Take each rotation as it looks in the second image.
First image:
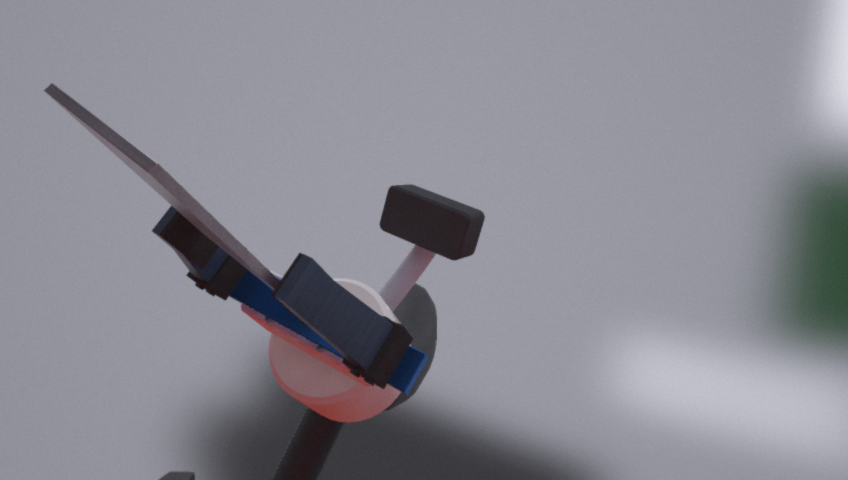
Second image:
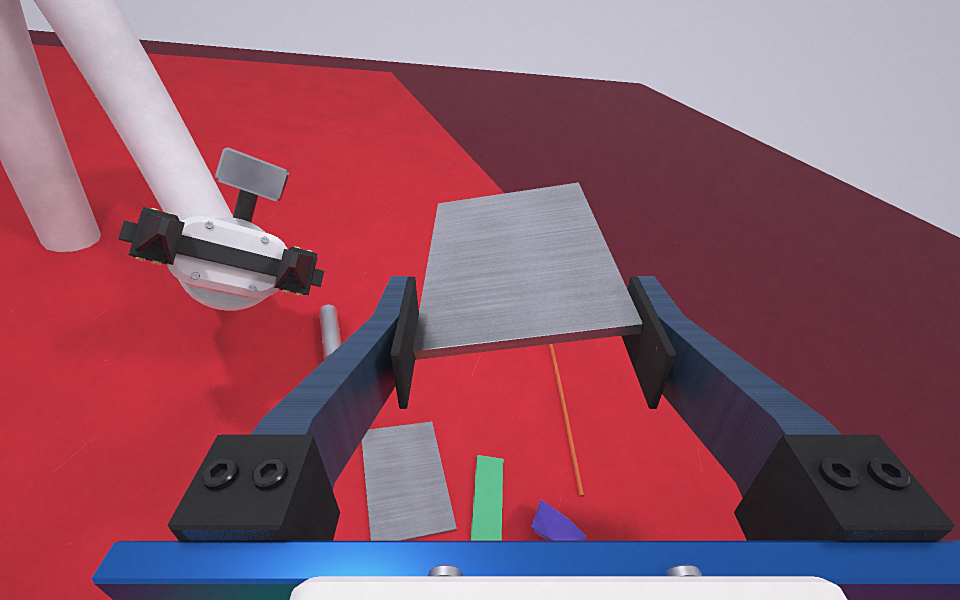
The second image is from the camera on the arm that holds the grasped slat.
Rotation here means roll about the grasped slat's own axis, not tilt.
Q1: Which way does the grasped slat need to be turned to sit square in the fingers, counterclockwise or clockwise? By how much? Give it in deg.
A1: 9° clockwise
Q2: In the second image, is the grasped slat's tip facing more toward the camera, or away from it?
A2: away
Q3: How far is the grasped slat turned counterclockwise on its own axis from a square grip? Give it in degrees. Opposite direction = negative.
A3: 9
